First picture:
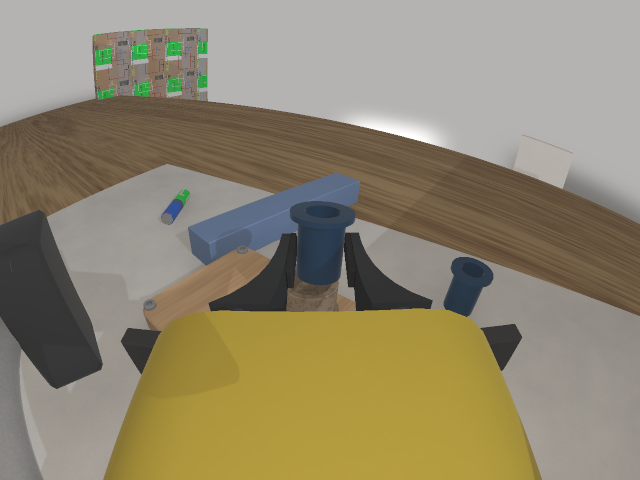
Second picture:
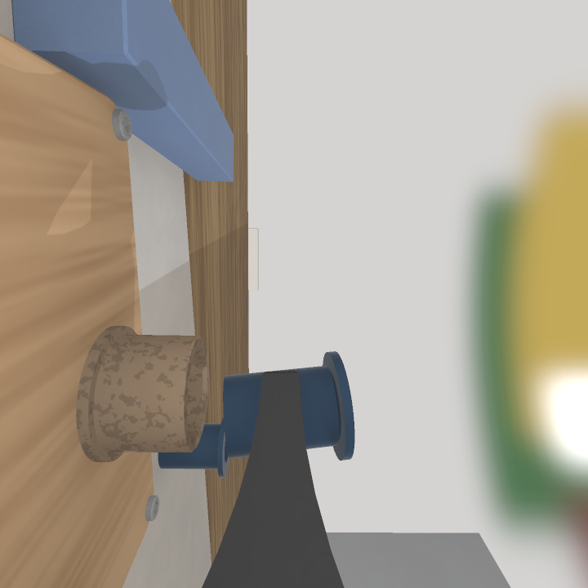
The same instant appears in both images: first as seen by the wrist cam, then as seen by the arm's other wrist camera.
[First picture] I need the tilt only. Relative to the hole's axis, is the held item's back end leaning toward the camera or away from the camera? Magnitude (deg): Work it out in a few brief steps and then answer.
If it were straight, the held item would be seen about 52° from end-on
It's seen about 59° from end-on
Its back end leans 59 - 52 = 7° away from the camera, so its leading end points toward the camera
Answer: Away, 7 degrees
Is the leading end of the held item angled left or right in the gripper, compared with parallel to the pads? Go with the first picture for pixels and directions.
Left
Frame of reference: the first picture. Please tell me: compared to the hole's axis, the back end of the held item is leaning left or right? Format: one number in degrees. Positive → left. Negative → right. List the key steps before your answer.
Leading end at (318, 273)
20 mm back along its center line: (321, 227)
If it were straight, that would be at (322, 230)
The difference has a component of 0.5 px left
At about 2.69 px/mm, that's 0.5 / 2.69 = 0.2 mm
Its back end leans asin(0.2 / 20) = 1° that way, so its leading end points right
Answer: 1
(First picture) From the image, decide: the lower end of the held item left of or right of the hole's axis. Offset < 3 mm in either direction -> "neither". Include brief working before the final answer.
Leading end at (318, 273), hole at (309, 279)
Gap along the axis ≈ 6.8 mm
Pushed straight in, it lands at (317, 285)
Its miss has a component of 8.8 px right
Scale that way ≈ 2.39 px/mm
Offset = 8.8 / 2.39 = 3.7 mm
Answer: Right
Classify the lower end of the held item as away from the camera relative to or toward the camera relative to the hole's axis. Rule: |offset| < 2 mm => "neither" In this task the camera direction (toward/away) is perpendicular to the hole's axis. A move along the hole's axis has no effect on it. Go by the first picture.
Toward
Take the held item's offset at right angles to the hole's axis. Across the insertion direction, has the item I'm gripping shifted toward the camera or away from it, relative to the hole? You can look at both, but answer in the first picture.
It has shifted toward the camera.
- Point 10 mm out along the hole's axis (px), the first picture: (310, 260)
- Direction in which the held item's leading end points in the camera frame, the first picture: [-0.06, 0.91, 0.42]
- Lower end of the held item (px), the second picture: (227, 415)
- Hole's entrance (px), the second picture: (198, 392)
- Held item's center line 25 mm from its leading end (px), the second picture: (335, 404)
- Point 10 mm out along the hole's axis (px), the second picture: (242, 392)
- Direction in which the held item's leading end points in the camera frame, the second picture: [-0.99, 0.08, -0.10]
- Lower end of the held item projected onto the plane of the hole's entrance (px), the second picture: (197, 415)
